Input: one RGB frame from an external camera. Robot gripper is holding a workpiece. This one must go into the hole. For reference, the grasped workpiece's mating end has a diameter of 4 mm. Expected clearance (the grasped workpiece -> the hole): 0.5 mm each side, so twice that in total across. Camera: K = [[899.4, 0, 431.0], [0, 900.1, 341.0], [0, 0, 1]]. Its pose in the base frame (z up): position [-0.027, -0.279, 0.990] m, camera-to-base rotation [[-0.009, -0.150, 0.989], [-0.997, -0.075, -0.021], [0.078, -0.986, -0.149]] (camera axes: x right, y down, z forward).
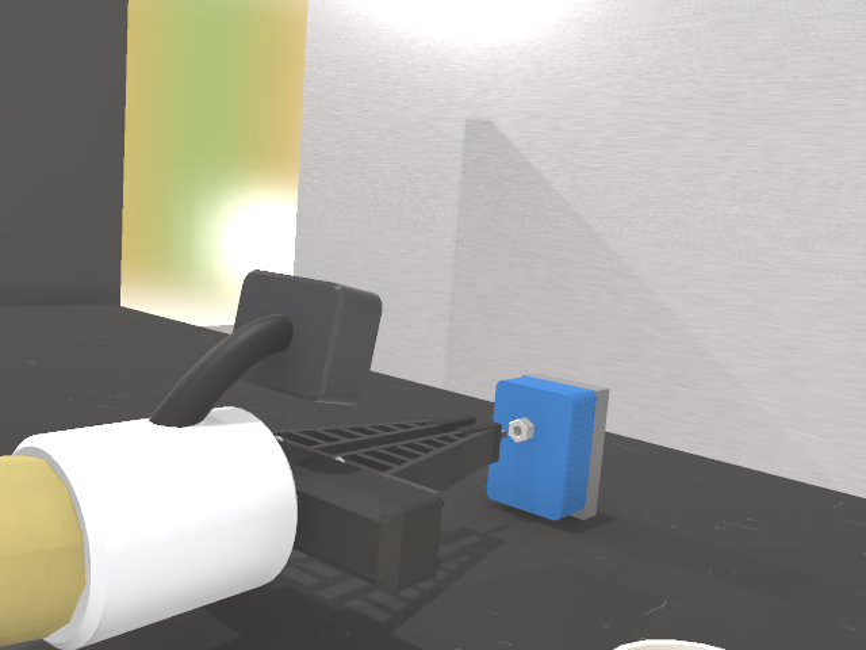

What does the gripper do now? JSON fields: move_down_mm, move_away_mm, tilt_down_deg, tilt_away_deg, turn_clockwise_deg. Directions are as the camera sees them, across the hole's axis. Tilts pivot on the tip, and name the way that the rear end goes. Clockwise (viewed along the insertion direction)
{"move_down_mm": 0.0, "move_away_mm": 0.3, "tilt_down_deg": 0, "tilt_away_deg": 0, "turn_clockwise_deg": 0}
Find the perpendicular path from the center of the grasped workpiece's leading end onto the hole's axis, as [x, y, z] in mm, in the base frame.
[0.1, 0.2, -0.1]
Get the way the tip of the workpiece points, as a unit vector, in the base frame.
[0.75, -0.66, 0.00]
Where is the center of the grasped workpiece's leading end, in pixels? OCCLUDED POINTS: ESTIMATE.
[504, 434]
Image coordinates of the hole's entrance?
[517, 431]
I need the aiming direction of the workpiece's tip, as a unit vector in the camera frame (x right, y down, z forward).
[0.65, -0.07, 0.76]
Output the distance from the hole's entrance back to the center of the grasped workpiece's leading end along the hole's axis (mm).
11 mm
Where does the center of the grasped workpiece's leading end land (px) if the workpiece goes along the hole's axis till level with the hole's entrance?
[517, 430]
